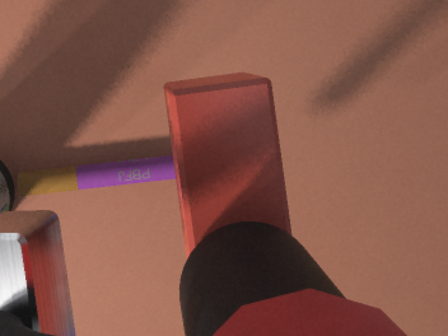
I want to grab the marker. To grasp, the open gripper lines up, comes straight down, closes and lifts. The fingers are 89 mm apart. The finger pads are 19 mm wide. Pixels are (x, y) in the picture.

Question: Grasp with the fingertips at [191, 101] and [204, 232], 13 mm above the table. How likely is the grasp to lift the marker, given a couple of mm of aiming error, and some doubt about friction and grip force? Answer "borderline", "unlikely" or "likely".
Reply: borderline
